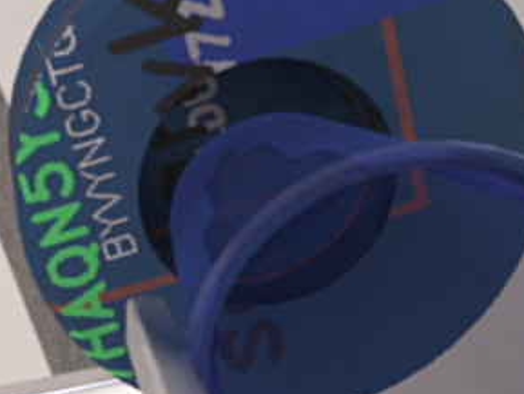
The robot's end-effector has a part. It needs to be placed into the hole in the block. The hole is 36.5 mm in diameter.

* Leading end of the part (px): [275, 216]
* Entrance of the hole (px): [267, 186]
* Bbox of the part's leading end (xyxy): [170, 113, 381, 313]
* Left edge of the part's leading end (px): [170, 216]
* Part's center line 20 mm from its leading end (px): [332, 277]
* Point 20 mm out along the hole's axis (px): [320, 240]
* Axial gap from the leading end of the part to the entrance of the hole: 4.5 mm
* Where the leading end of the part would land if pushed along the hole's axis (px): [265, 205]
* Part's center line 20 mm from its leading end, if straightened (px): [332, 277]
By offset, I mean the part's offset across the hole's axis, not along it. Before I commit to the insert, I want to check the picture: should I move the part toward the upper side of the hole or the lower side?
Move it toward the upper side in the picture.
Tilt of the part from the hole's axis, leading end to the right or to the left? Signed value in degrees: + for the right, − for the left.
0
